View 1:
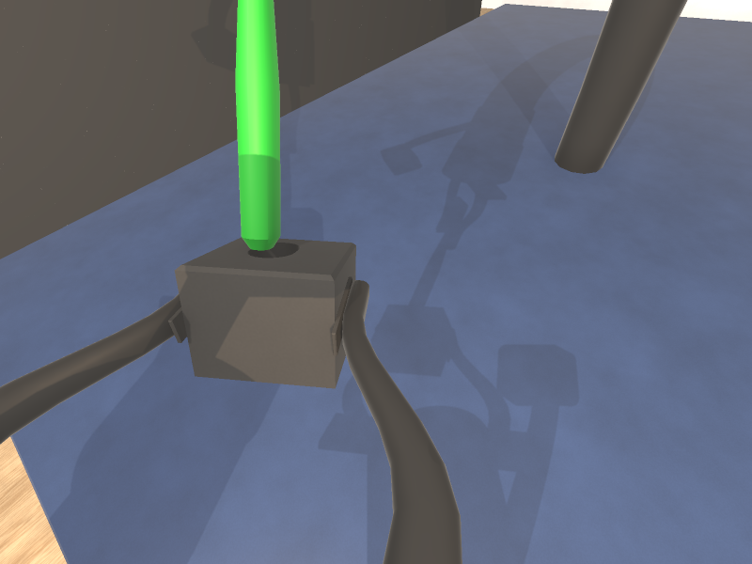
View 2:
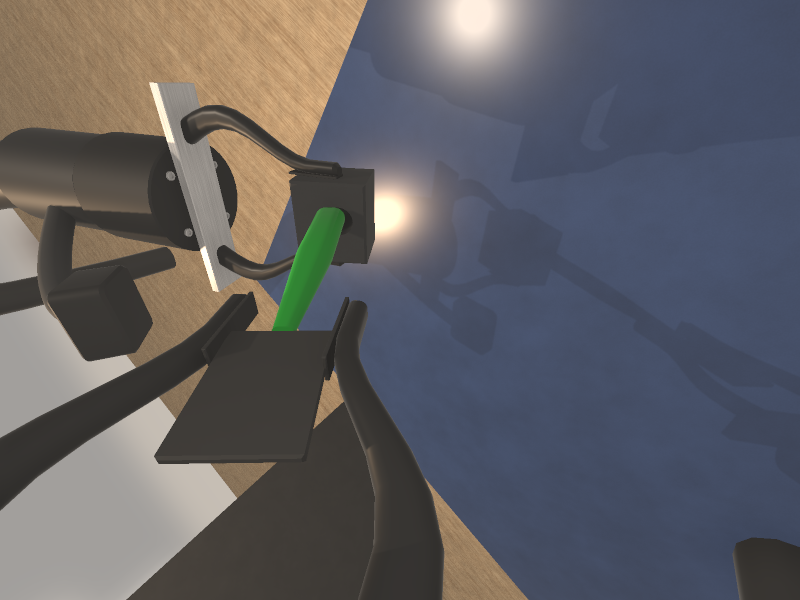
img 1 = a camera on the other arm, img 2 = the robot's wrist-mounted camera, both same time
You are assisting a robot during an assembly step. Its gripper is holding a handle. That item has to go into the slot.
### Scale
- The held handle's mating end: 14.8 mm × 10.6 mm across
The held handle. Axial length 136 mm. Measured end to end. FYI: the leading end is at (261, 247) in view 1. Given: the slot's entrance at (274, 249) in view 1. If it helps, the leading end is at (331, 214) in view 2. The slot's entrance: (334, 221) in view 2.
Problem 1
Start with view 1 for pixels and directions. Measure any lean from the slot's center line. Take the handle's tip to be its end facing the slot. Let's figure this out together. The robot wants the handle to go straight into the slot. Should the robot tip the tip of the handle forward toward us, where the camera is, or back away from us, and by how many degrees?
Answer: Back away from us, 3 degrees.
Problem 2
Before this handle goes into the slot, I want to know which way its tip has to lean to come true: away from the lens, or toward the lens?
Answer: Away from the lens
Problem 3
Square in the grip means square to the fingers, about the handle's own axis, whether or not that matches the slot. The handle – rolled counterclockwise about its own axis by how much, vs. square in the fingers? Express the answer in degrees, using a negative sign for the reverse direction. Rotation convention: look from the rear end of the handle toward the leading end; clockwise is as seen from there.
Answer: 0
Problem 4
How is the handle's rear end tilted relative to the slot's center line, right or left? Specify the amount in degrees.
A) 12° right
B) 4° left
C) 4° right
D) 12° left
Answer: C
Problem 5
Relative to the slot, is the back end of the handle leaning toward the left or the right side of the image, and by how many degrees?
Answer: Toward the right side, 4 degrees
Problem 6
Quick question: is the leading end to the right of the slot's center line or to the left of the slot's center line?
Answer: left
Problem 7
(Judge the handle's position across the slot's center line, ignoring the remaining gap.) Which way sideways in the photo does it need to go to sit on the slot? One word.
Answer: right
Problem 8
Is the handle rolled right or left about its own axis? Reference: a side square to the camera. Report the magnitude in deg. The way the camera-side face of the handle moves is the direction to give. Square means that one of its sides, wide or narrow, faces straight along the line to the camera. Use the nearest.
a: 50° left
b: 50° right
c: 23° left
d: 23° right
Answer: c
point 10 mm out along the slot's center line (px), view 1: (272, 220)
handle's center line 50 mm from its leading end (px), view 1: (258, 79)
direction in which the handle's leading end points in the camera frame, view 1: [-0.08, 0.96, 0.28]
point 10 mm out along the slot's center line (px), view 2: (330, 228)
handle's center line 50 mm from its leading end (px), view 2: (313, 259)
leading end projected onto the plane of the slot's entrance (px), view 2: (332, 214)
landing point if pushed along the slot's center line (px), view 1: (262, 249)
